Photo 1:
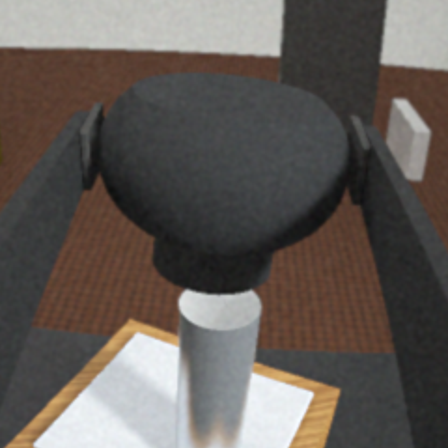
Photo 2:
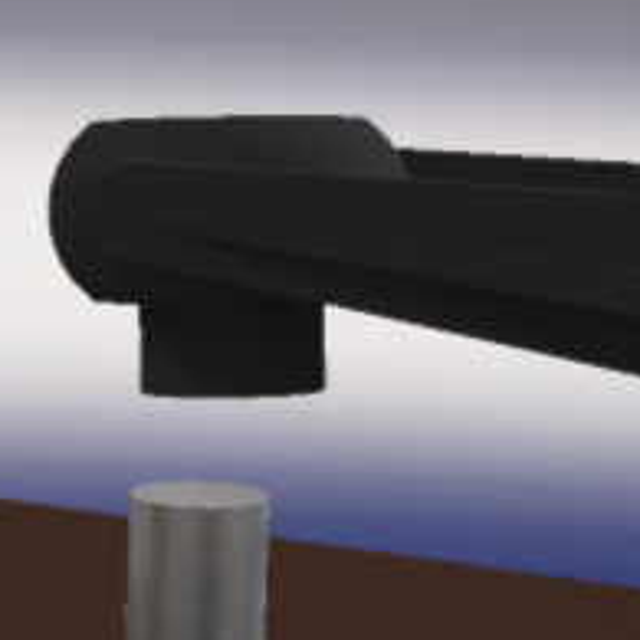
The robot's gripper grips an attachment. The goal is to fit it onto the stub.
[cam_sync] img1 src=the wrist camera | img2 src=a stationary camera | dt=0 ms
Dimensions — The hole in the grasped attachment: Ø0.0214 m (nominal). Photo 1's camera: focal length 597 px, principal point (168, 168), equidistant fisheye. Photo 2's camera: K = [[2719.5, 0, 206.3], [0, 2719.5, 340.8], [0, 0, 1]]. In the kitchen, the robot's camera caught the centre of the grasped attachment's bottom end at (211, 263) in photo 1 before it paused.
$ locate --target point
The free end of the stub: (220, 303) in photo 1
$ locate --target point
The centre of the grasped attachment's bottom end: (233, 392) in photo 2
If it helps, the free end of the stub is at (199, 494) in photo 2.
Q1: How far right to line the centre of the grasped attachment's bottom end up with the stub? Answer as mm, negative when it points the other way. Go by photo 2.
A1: -4.2

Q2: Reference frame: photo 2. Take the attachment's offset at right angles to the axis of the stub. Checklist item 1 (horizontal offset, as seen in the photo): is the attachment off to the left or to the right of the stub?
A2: Right

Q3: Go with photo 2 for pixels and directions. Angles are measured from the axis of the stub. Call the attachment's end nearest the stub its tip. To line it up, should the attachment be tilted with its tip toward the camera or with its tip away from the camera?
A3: Tilt it 5° with its tip away from the camera.

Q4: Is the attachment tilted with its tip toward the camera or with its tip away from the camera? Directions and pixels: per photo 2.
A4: It's tilted 5° with its tip toward the camera.

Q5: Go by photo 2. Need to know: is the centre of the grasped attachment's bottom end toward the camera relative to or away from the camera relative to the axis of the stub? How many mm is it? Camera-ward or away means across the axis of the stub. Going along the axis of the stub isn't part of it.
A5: 5.0 mm toward

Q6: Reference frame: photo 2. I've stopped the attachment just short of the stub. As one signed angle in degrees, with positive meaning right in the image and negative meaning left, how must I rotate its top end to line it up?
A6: 3°

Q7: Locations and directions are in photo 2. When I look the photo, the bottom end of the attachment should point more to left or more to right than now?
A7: left

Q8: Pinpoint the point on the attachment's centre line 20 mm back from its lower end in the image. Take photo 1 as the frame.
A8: (221, 179)

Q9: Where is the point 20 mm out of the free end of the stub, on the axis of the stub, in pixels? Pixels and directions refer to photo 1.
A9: (225, 233)

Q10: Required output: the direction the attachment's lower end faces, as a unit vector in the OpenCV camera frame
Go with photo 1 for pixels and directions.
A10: [-0.07, 0.93, 0.35]

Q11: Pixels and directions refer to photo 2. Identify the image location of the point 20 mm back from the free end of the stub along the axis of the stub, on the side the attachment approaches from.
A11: (204, 355)

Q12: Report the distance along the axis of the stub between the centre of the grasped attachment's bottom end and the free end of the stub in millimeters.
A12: 15.7 mm

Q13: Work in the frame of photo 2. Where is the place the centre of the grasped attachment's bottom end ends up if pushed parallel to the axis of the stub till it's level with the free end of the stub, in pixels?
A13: (229, 502)

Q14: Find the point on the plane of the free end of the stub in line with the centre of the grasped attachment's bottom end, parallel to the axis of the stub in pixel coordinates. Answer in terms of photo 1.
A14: (208, 318)
